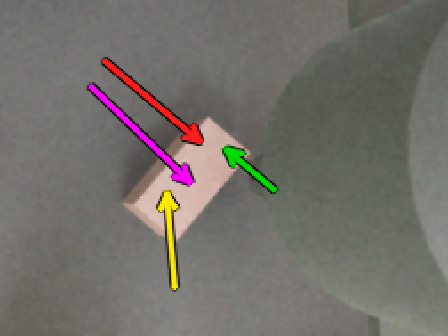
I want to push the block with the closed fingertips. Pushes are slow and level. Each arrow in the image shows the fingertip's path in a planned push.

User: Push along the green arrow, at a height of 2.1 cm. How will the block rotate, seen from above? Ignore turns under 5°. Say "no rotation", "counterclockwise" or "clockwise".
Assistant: counterclockwise
